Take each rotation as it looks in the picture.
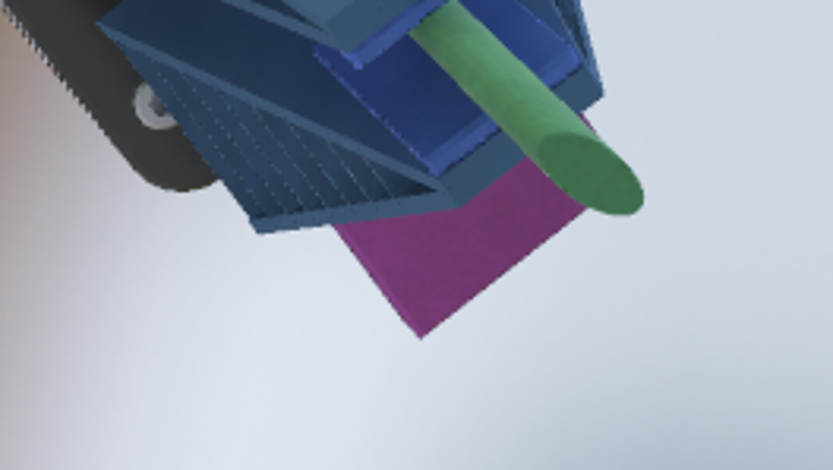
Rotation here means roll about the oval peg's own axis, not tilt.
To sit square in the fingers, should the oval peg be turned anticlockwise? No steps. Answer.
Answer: No
